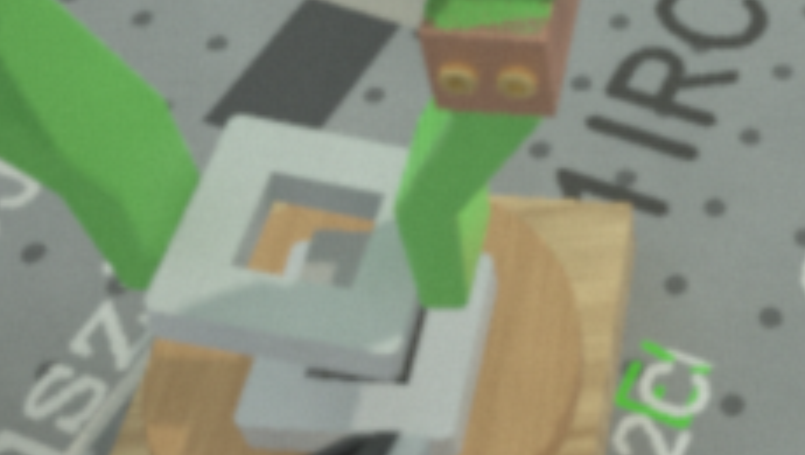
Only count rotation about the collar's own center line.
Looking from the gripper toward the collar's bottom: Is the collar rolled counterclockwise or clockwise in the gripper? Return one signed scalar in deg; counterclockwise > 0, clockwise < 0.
-3

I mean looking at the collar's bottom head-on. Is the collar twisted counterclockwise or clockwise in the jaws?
Counterclockwise

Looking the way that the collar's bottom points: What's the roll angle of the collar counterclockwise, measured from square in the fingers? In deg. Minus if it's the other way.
-3
